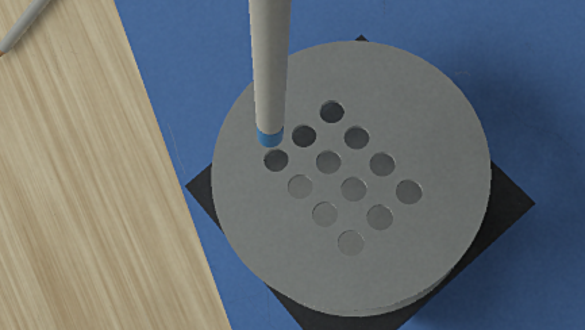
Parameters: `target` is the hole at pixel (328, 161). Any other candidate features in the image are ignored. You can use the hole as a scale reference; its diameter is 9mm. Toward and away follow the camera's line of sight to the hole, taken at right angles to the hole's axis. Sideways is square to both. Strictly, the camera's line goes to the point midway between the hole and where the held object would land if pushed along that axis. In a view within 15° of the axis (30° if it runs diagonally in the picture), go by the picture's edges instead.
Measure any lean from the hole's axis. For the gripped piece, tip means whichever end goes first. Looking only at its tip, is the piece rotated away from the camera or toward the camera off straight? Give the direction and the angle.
Away from the camera, 4°

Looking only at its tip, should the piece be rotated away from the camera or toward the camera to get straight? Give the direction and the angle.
Toward the camera, 4°

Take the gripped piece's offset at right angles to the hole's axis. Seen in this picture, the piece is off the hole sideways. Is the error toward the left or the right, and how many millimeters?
Toward the left, 14 mm

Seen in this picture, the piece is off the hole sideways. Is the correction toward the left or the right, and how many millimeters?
Toward the right, 14 mm

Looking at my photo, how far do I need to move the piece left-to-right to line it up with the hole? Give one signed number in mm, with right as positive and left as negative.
+14 mm

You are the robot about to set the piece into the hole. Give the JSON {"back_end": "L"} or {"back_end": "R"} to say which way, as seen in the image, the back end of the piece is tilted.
{"back_end": "R"}

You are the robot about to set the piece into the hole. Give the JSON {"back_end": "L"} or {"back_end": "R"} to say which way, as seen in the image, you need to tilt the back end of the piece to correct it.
{"back_end": "L"}
